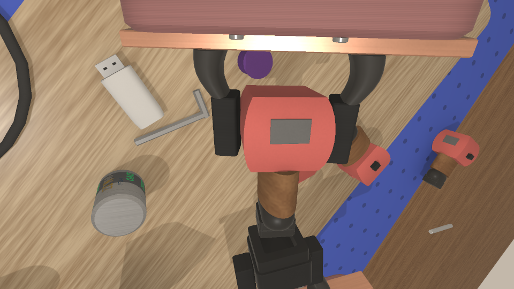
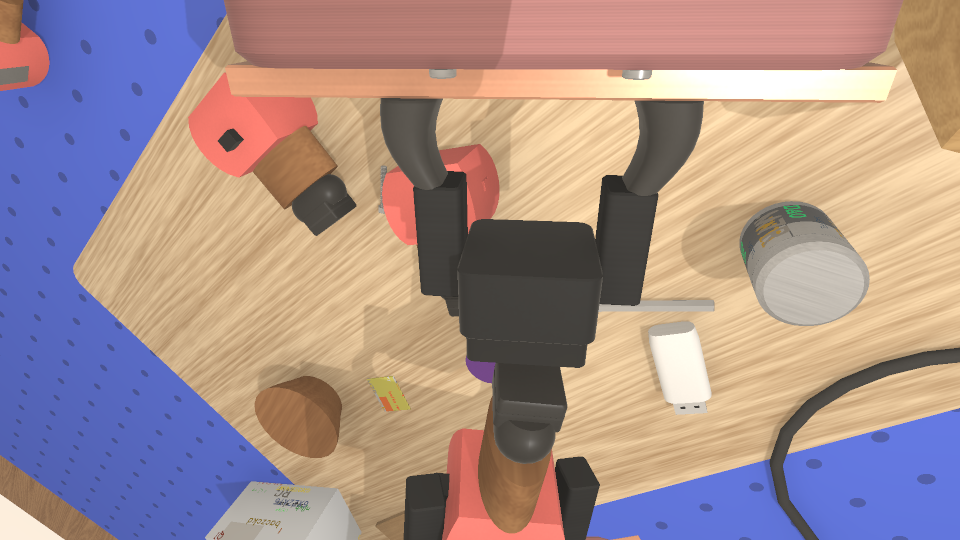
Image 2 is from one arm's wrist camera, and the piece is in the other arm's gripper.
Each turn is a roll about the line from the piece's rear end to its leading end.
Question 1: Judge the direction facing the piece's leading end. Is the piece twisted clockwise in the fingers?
yes
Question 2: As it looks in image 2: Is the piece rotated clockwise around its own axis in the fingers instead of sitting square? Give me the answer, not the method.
yes
